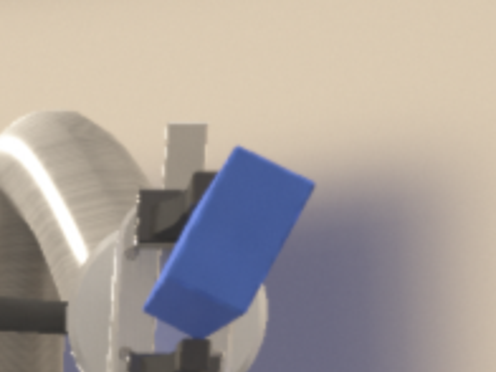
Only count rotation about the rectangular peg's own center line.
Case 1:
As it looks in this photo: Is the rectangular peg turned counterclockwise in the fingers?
no
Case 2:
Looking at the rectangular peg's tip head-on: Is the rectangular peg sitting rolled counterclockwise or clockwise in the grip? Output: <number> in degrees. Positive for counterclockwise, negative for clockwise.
-25
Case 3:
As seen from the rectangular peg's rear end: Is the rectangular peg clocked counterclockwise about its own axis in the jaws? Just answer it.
yes
